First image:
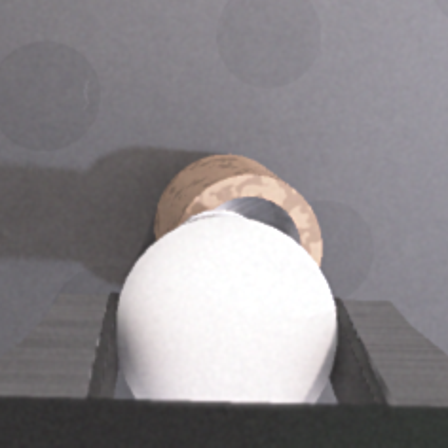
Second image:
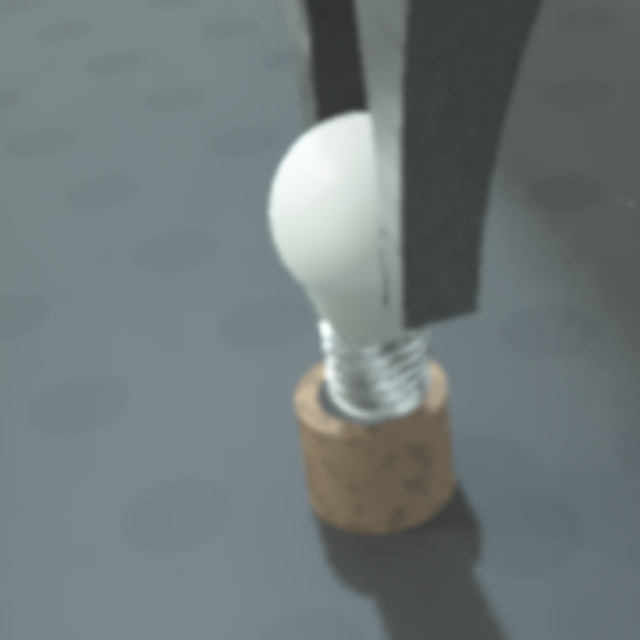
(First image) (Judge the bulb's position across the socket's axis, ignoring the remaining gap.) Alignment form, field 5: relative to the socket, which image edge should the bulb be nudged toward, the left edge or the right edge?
Right edge
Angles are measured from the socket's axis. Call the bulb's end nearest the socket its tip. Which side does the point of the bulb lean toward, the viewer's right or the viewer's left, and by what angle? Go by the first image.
The viewer's right, 10°
